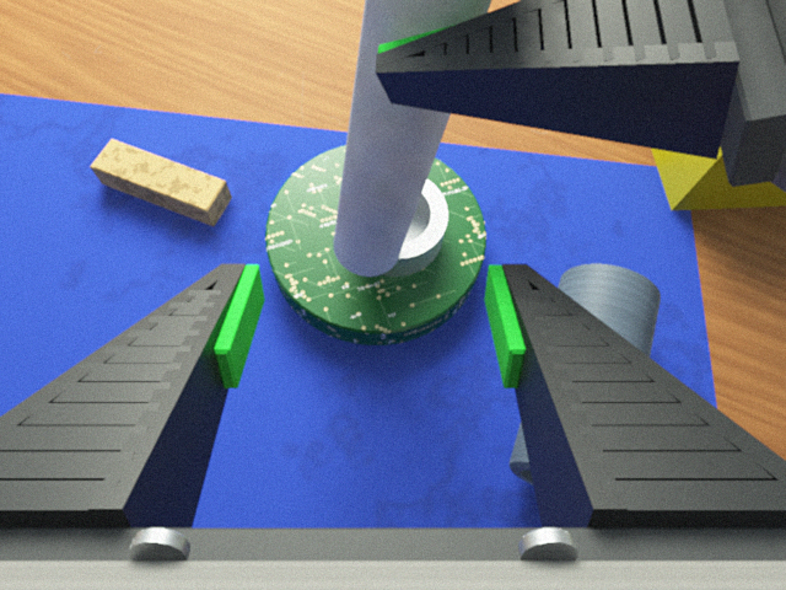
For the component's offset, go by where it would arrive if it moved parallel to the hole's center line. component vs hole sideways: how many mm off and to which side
10 mm, left
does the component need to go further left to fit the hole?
no
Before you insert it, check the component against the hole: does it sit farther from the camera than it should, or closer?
Closer
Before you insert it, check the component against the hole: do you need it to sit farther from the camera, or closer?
Farther
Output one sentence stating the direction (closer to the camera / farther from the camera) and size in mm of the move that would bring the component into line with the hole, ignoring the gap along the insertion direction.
Move it 16 mm farther from the camera.
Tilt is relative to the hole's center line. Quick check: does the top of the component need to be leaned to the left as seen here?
Yes.
